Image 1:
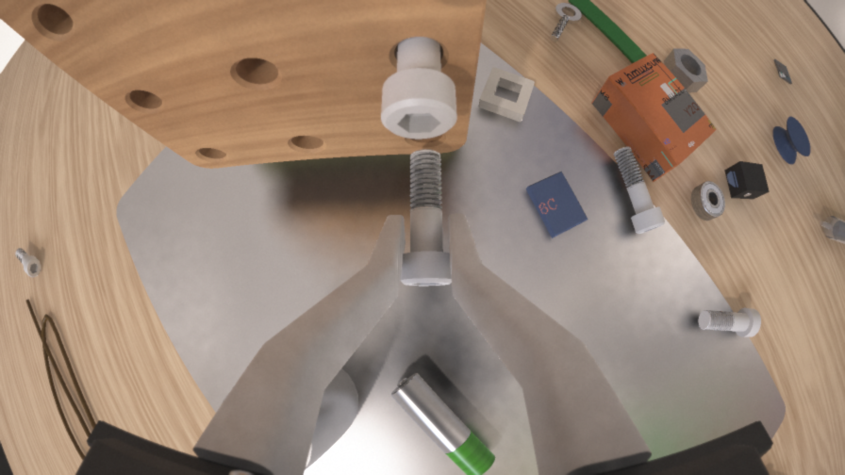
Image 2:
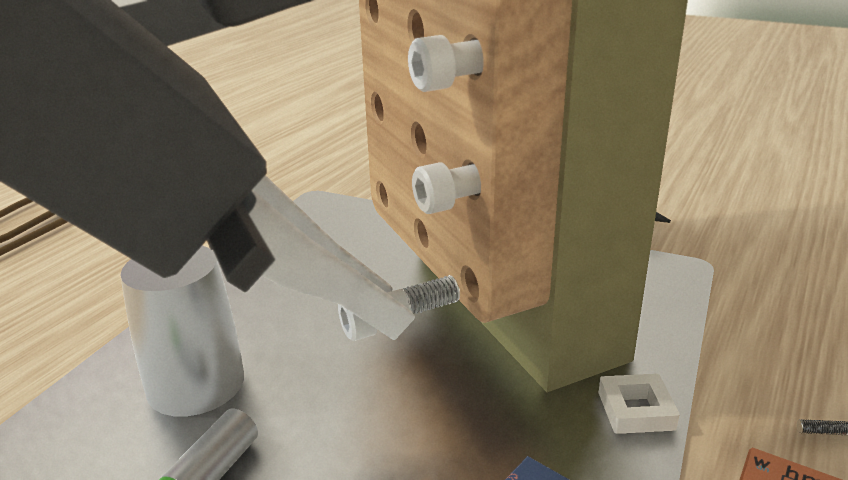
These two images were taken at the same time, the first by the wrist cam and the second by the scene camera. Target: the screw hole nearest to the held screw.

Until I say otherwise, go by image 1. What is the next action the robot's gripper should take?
It's lined up and straight, so slide it straight in.
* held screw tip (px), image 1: (425, 155)
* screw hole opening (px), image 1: (425, 138)
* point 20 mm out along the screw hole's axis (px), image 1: (425, 195)
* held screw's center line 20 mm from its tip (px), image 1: (426, 215)
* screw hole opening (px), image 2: (469, 283)
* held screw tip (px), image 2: (453, 288)
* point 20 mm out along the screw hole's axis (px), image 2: (418, 298)
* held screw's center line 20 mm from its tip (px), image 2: (402, 303)
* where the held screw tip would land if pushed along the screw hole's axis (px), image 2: (469, 283)
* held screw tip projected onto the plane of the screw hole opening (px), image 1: (425, 138)
